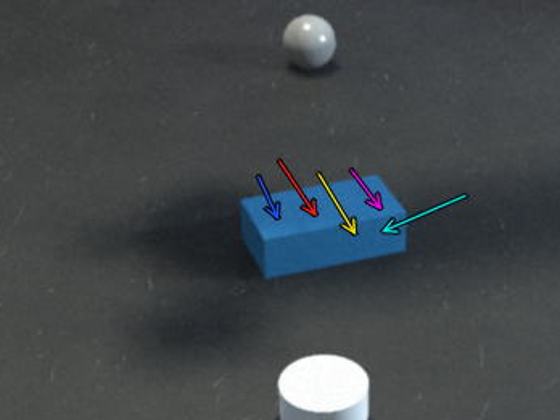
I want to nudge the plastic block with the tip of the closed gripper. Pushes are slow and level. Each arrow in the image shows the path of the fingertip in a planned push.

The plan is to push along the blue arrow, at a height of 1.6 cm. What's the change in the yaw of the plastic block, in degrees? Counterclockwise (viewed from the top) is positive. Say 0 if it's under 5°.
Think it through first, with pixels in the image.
The push goes from [258, 176] to [277, 217].
In the image, it goes mostly down.
The center of mass is at [323, 225]. Projected to the push's height, it's at [323, 216].
The push's line passes left of the center of mass.
Pushing down, left of the center of mass, turns it counterclockwise.
Answer: 21
